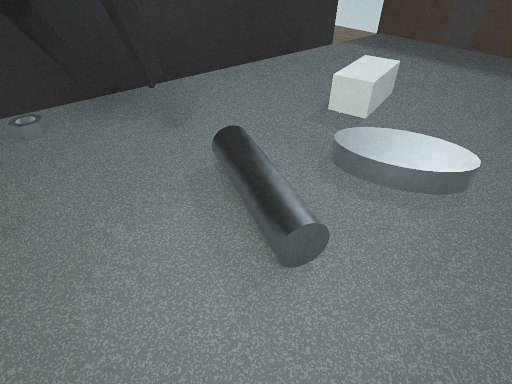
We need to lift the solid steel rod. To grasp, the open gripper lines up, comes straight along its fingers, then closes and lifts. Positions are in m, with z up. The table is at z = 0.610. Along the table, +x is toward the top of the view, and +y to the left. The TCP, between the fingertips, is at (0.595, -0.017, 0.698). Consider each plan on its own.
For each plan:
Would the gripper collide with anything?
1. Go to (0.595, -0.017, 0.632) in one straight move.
No
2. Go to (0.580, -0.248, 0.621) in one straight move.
Yes
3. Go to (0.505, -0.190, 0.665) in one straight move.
No
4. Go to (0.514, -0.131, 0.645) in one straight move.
Yes
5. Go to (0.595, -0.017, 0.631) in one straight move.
No
